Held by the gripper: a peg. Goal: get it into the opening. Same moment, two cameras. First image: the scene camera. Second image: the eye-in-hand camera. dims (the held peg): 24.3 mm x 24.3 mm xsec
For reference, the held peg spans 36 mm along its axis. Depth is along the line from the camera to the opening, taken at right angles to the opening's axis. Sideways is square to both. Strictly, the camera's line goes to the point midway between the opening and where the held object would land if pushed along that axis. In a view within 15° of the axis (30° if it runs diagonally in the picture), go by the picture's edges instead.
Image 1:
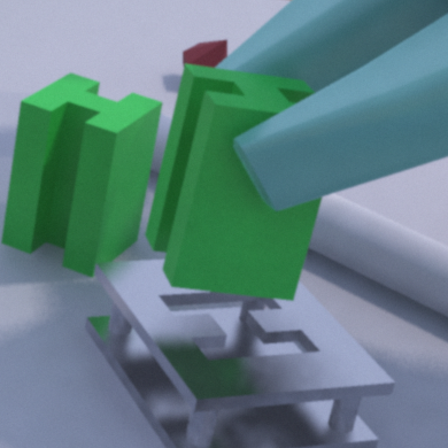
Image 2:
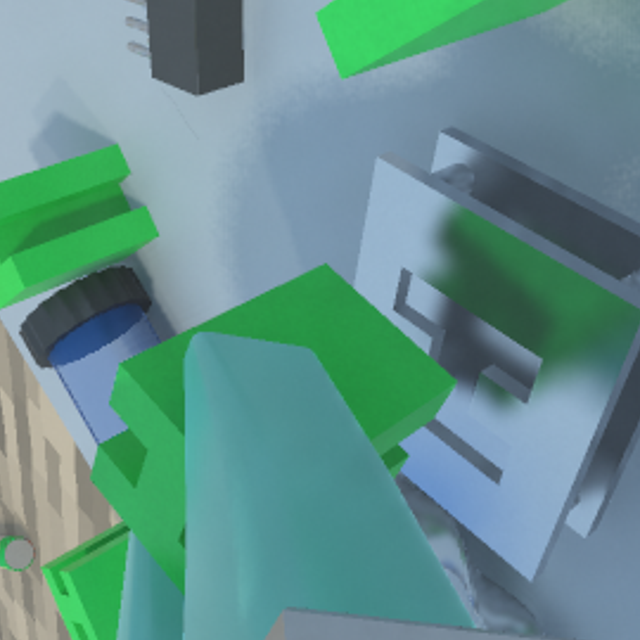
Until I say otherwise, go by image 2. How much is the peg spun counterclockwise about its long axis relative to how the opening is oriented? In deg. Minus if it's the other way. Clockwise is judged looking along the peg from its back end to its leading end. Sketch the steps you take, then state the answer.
Across its leading end, its midline runs from (299, 321) to (421, 437)
Matched to the opening, that would run from (296, 333) to (427, 425)
So it's rolled about 12° clockwise
Answer: -12

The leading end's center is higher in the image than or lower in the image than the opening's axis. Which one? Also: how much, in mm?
higher, 6.3 mm

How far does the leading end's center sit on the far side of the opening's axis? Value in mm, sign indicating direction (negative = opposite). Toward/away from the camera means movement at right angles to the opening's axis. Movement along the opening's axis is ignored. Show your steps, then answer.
Image 2: leading end at (358, 377), opening at (450, 375)
Image 1: leading end at (216, 266), opening at (237, 322)
Let g be the gap along the axis, d the offset away from image 2's camera, and s the offset downward in image 2
s ≈ -6.3 mm
In image 2 it looks 10.9 mm out along the axis: 0.76 g + 0.65 d + 0.02 s = 10.9
In image 1 it looks 9.8 mm out along the axis: 0.87 g - 0.49 d = 9.8
Solving: g = 12.6 mm, d = 2.3 mm
Answer: 2.3
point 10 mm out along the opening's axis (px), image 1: (247, 279)
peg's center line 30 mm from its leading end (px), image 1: (253, 123)
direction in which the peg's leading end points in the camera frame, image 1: [-0.18, 0.91, 0.38]
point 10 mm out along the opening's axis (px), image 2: (402, 404)
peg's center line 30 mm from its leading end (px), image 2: (202, 471)
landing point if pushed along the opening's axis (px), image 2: (417, 344)
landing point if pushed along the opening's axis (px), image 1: (205, 321)
